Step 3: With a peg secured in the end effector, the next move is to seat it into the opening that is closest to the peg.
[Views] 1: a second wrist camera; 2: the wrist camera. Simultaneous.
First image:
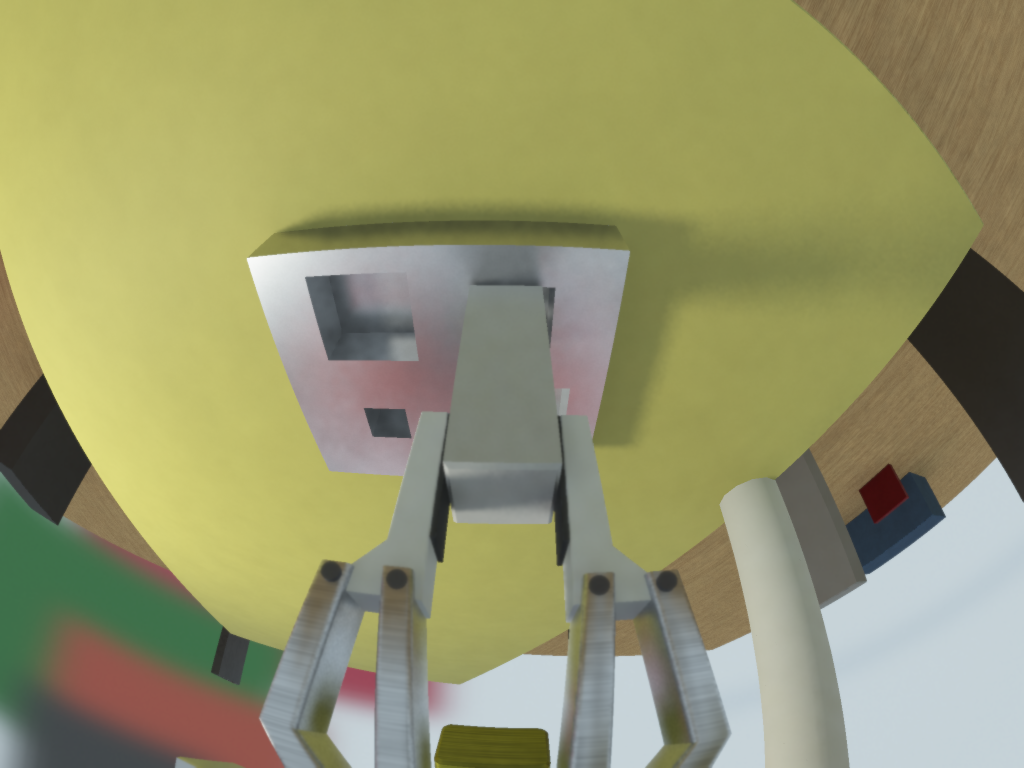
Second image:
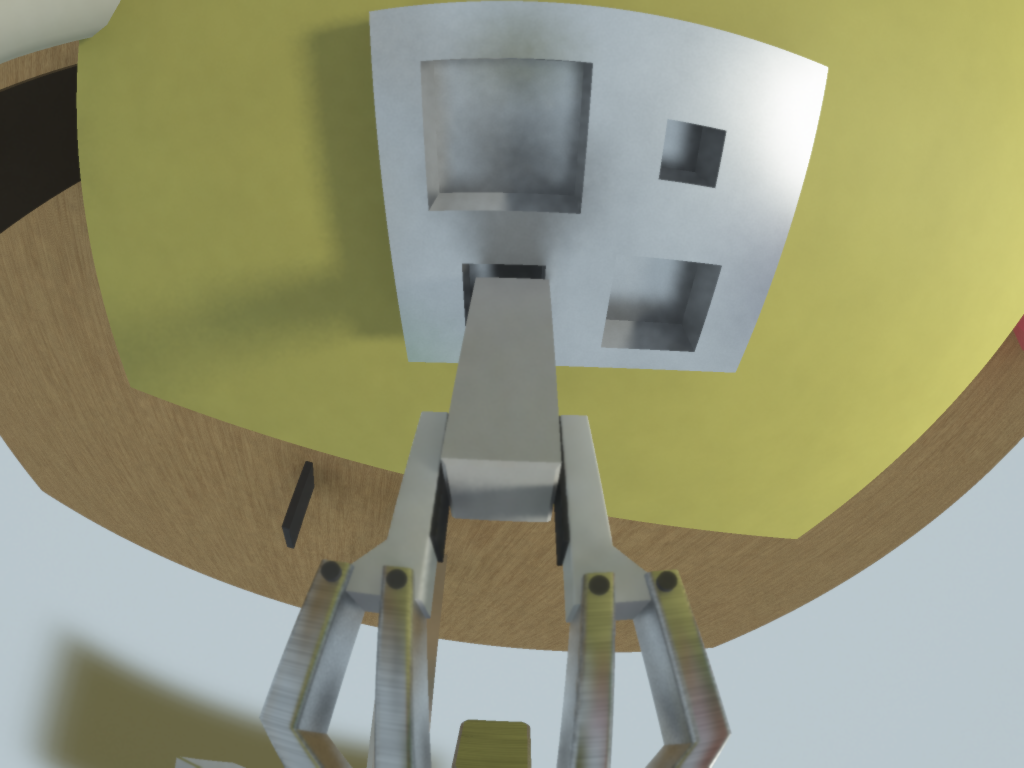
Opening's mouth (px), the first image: (514, 320)
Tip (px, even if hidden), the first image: (505, 314)
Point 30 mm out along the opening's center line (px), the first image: (513, 366)
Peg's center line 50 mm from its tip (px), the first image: (504, 397)
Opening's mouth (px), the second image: (503, 299)
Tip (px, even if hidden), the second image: (512, 307)
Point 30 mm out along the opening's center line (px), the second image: (500, 344)
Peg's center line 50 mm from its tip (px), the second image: (506, 392)
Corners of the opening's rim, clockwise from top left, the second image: (461, 263), (545, 265), (541, 333), (465, 331)
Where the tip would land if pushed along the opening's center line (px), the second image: (512, 306)
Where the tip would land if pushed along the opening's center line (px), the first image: (505, 313)

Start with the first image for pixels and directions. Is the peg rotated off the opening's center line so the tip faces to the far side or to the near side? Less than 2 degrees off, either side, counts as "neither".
neither

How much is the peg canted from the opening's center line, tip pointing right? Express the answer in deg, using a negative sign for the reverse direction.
0

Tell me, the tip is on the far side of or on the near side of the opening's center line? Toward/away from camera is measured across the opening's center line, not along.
Near side

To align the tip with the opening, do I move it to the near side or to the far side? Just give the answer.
Far side

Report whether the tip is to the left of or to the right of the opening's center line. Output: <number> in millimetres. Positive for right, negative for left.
-3.5

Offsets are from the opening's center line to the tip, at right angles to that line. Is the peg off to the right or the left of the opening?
It's off to the left.

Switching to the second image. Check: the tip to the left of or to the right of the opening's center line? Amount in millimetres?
Right, 3.6 mm

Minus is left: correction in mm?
-3.6 mm

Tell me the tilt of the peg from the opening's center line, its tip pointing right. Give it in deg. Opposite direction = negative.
0
